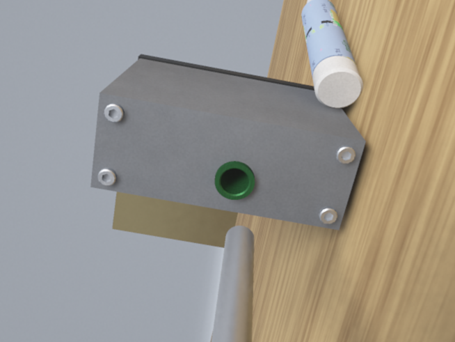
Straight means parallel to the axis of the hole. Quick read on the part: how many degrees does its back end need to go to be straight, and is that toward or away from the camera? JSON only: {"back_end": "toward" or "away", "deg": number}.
{"back_end": "away", "deg": 2}

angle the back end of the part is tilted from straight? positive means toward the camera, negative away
+2°

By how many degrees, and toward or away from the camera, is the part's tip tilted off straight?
2 degrees, away from the camera.

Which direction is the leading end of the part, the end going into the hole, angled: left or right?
right

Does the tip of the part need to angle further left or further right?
Further left

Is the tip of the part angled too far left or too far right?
Too far right

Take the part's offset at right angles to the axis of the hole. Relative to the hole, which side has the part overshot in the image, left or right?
Right
